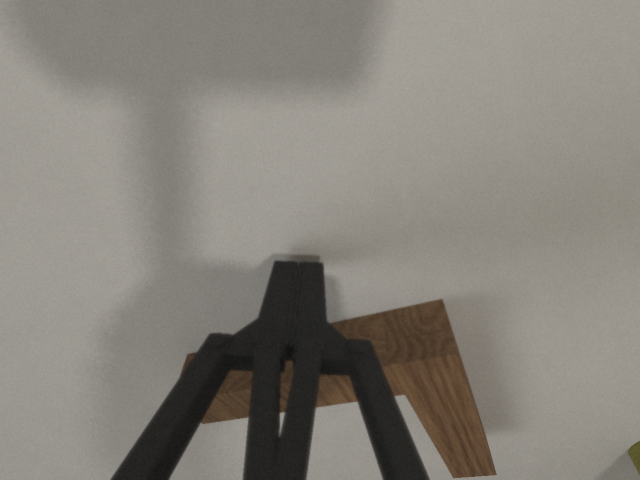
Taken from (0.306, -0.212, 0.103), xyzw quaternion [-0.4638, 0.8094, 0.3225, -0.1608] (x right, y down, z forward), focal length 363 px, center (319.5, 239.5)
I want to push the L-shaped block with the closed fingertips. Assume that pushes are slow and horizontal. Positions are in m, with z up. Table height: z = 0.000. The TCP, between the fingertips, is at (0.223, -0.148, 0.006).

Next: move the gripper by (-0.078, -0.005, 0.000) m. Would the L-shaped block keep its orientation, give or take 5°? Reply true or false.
false

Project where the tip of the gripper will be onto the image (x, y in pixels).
(391, 359)
